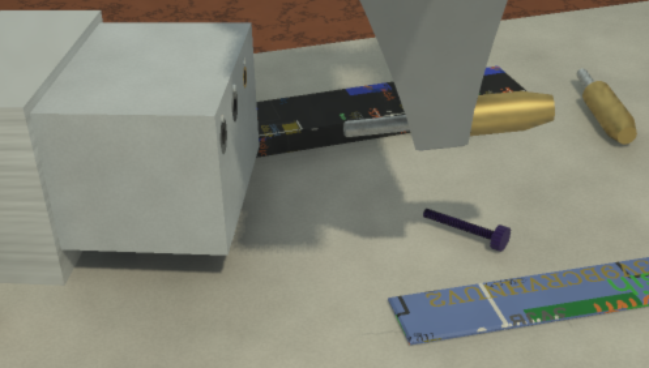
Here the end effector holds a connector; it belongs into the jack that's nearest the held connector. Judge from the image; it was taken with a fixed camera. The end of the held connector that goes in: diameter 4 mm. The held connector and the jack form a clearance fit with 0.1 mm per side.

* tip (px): (343, 129)
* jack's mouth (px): (223, 136)
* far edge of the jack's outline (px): (225, 136)
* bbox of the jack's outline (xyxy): [221, 127, 225, 144]
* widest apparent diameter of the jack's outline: 17 px
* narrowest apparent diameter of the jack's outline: 3 px
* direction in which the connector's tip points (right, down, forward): [-0.98, 0.08, 0.17]
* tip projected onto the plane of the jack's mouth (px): (225, 127)

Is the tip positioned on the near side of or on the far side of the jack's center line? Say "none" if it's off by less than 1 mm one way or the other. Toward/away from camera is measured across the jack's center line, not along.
far side

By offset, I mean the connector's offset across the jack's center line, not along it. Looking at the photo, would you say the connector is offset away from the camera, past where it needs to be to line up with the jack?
Yes

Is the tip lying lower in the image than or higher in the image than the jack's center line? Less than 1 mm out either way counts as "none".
higher

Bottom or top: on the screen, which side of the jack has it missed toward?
top

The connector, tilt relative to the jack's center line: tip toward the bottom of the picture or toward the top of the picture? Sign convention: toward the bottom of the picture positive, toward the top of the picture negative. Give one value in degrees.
7
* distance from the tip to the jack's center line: 0.35 cm
